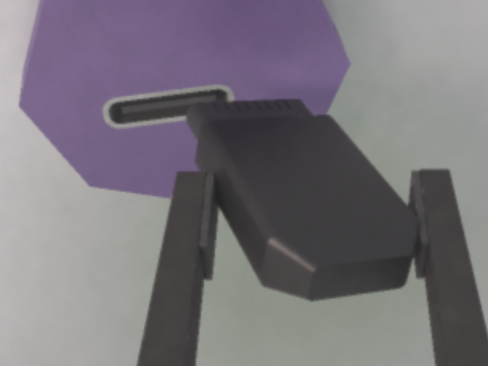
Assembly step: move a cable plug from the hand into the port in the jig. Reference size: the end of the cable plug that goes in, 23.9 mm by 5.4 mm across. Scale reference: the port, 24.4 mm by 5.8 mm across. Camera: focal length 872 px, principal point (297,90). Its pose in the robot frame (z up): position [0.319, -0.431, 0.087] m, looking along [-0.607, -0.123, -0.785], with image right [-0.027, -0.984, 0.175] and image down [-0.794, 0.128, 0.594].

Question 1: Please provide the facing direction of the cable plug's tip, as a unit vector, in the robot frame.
[-0.11, 0.22, -0.97]

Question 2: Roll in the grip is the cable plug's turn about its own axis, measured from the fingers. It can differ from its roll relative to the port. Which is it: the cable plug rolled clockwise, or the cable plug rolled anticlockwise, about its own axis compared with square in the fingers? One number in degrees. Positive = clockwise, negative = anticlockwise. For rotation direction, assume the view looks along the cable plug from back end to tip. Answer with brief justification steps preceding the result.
Across its tip, its midline runs from (185,114) to (302,109)
Square in the fingers, that would run from (185,126) to (303,98)
So it's rolled about 12° clockwise
Final answer: 12

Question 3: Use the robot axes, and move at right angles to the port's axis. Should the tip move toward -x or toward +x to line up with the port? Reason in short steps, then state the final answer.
Move to the right ≈ -14.7 mm, along [0.03, -1.00, 0.00]
Move further from the camera ≈ 5.3 mm, along [-1.00, -0.03, 0.00]
x: -14.7 × 0.03 + 5.3 × -1.0 = -5.7 mm
Final answer: -x

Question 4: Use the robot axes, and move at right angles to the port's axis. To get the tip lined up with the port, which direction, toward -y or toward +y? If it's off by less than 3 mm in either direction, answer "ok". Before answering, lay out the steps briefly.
Move to the right ≈ -14.7 mm, along [0.03, -1.00, 0.00]
Move further from the camera ≈ 5.3 mm, along [-1.00, -0.03, 0.00]
y: -14.7 × -1.0 + 5.3 × -0.03 = 14.5 mm
Final answer: +y

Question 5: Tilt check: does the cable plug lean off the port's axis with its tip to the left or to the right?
Left

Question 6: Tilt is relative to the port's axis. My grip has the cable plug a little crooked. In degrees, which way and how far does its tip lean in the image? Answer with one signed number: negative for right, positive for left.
13°

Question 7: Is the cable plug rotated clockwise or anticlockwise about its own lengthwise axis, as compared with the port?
Clockwise

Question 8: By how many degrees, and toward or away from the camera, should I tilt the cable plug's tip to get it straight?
6 degrees, toward the camera.

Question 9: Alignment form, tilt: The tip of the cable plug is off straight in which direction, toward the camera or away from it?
The tip is off straight by 6° away from the camera.

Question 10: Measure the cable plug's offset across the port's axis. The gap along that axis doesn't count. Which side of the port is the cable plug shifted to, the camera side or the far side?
The camera side, 5.3 mm.

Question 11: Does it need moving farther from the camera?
Yes.
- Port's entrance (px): (169,106)
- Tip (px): (246,112)
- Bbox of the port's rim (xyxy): [108, 88, 229, 124]
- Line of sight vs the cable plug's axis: 36°
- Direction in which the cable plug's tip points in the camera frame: [-0.38, -0.46, 0.80]
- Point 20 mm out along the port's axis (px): (175,172)
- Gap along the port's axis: 12.2 mm
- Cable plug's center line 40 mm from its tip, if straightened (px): (279,270)
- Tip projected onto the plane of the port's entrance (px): (238,75)
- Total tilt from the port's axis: 14°
